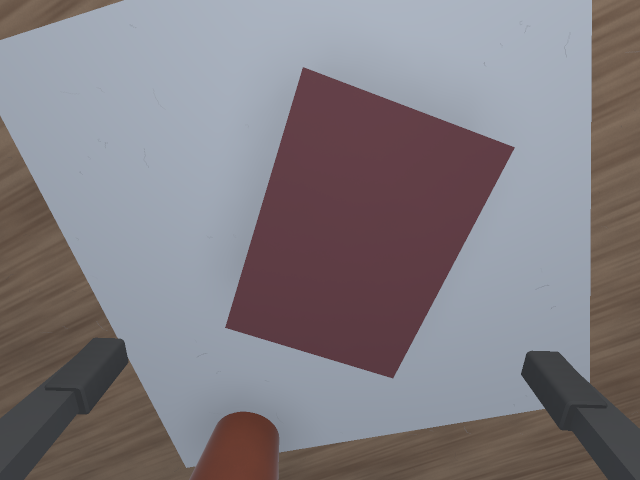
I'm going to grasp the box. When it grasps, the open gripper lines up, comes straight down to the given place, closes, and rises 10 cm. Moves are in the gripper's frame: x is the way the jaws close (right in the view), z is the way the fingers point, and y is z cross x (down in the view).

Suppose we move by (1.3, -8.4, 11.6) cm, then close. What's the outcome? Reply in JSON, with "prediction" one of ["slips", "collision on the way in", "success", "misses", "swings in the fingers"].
{"prediction": "misses"}
